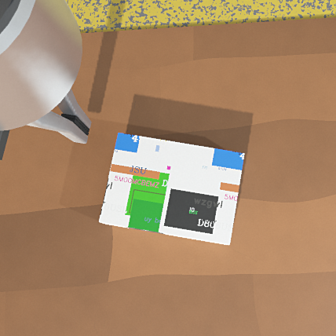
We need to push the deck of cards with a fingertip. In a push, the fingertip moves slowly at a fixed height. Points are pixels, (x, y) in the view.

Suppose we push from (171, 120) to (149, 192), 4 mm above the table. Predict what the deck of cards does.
It slides, and turns counterclockwise by about 35° (seen from above).
